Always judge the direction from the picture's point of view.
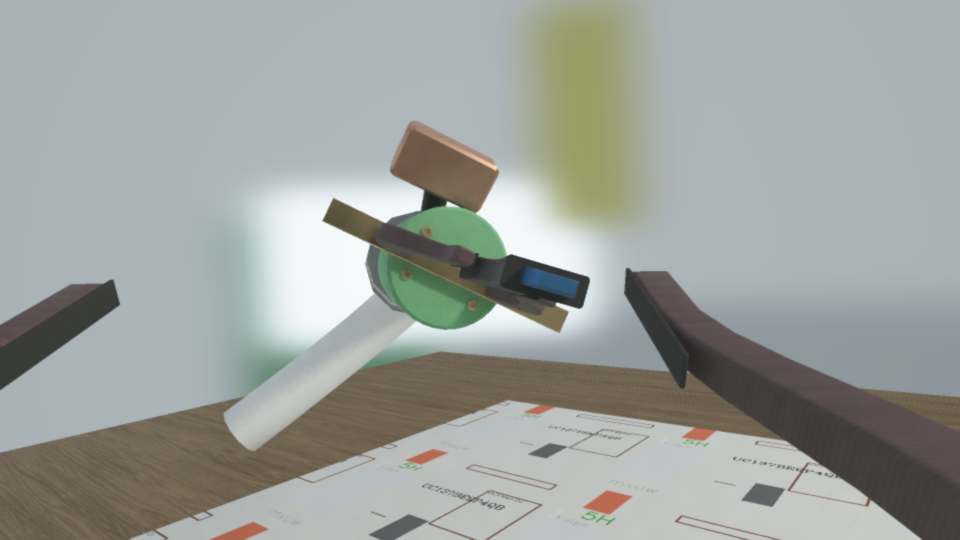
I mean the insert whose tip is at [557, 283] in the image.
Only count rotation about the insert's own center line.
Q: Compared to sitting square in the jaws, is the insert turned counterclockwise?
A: Yes
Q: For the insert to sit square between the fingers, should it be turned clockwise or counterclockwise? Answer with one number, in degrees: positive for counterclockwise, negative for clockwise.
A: -10
